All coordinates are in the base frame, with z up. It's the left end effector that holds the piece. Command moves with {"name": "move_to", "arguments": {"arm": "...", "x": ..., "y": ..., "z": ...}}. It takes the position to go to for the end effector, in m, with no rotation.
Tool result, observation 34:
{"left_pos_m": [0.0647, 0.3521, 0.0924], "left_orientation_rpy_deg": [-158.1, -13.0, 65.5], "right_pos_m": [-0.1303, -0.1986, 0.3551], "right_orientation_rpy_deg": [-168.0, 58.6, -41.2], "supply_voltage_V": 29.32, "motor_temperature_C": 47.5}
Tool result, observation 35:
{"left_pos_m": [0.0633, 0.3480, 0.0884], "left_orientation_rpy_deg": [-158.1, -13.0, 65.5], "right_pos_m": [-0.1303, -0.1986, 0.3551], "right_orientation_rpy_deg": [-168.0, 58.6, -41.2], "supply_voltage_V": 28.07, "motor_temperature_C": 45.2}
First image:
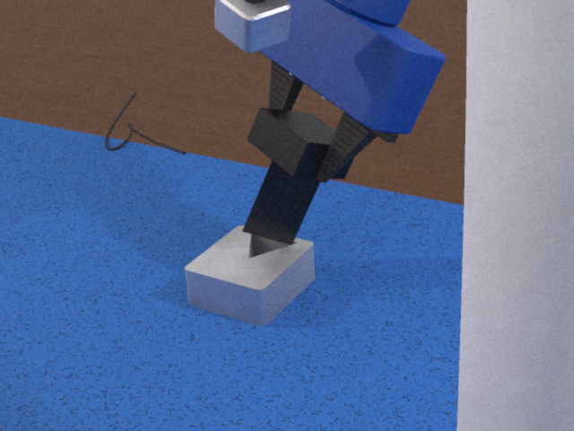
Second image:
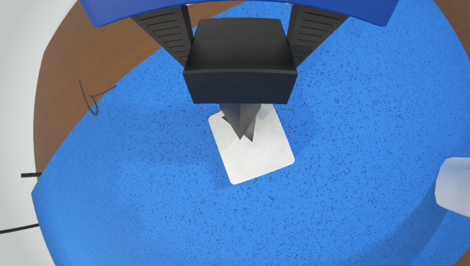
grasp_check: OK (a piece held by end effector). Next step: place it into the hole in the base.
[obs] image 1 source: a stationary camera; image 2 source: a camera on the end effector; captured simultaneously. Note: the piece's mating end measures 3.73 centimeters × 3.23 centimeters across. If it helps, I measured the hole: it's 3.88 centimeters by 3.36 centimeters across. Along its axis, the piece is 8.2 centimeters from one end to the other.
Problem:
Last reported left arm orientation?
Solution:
[-158.1, -13.0, 65.5]
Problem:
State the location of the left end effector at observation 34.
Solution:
[0.0647, 0.3521, 0.0924]
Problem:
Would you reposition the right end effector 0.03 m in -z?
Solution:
{"name": "move_to", "arguments": {"arm": "right", "x": -0.1303, "y": -0.1986, "z": 0.3251}}
